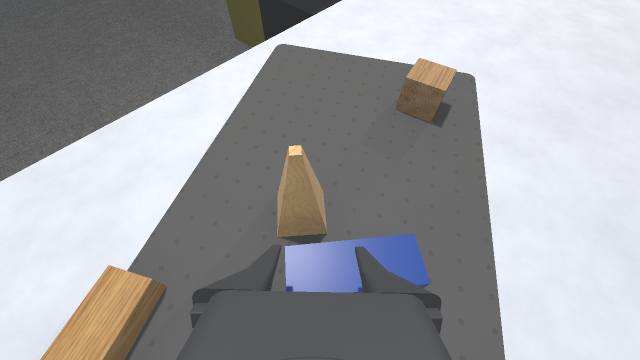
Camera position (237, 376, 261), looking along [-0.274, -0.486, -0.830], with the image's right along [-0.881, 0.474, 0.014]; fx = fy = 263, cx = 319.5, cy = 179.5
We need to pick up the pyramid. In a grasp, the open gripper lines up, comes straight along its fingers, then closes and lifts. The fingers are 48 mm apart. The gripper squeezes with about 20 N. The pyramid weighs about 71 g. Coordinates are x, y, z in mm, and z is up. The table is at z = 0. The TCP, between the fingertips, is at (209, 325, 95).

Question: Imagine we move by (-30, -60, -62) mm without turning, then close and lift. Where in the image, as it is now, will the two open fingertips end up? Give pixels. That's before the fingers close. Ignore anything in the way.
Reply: (292, 202) and (340, 203)

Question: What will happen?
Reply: A finger hits the pyramid on the way in.
